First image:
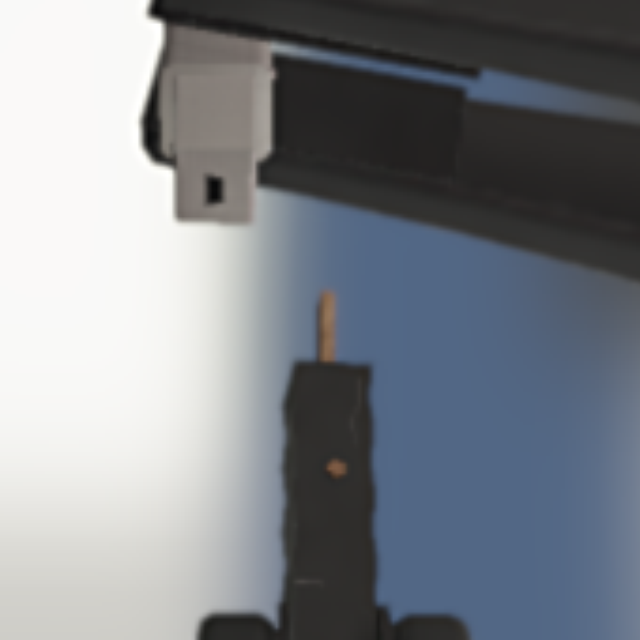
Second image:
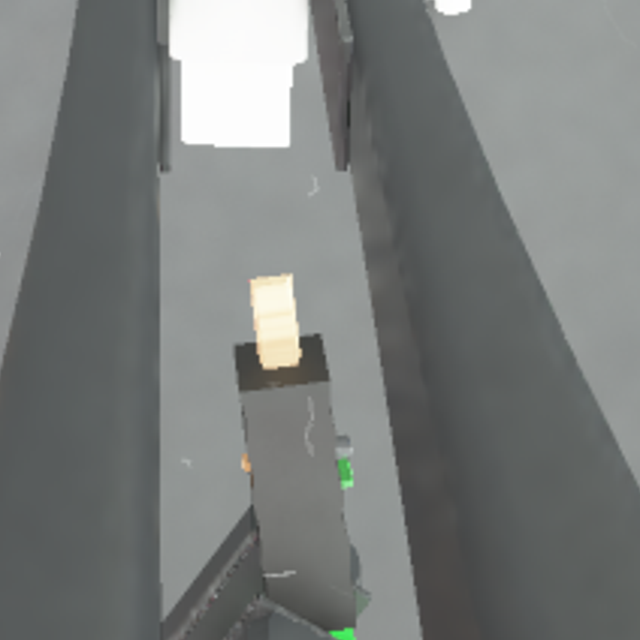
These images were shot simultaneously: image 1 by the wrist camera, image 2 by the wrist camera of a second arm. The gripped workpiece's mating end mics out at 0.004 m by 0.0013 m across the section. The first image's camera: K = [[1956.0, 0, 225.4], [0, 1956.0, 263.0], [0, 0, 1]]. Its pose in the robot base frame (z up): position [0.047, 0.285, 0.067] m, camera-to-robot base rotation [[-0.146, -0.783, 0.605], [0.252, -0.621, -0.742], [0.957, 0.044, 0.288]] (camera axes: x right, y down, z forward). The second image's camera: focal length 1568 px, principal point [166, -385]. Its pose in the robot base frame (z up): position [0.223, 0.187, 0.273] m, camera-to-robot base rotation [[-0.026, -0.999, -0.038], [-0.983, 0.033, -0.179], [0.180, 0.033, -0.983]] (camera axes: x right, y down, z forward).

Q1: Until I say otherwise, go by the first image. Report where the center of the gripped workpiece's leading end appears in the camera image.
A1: [325, 300]
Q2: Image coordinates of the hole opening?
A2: [214, 190]
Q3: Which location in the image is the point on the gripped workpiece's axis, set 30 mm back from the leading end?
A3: [328, 605]
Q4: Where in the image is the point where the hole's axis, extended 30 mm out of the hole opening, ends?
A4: [207, 454]
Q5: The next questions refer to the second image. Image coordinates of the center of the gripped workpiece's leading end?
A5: [270, 280]
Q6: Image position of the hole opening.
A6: [236, 127]
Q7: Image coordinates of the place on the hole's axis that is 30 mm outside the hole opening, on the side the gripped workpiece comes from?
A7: [233, 385]
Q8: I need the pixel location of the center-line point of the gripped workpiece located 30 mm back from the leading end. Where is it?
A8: [303, 545]
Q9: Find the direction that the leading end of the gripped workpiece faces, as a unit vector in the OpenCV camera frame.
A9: [-0.12, -0.97, -0.19]
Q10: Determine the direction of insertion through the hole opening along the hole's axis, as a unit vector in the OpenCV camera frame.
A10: [0.00, -0.98, -0.20]
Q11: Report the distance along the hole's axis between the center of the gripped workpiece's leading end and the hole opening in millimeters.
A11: 10.2 mm
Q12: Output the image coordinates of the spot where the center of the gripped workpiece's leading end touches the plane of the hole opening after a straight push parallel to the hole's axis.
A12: [272, 185]
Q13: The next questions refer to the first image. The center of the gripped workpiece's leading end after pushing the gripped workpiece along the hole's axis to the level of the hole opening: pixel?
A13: [323, 217]
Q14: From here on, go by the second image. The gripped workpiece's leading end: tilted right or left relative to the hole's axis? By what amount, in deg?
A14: left, 7°
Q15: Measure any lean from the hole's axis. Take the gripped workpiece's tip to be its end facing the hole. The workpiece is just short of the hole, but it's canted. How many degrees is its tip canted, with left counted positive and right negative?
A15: +7°
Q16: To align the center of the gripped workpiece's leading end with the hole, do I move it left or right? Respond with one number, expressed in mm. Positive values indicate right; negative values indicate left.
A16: -3.6
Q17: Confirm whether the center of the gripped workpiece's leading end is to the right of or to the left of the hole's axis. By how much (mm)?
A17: right, 3.6 mm
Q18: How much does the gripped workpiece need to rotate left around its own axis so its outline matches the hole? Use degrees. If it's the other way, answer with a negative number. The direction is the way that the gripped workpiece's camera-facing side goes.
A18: 6
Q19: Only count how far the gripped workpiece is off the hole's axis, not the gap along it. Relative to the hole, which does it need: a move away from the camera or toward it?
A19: away
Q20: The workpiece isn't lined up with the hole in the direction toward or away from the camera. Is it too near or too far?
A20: Too near
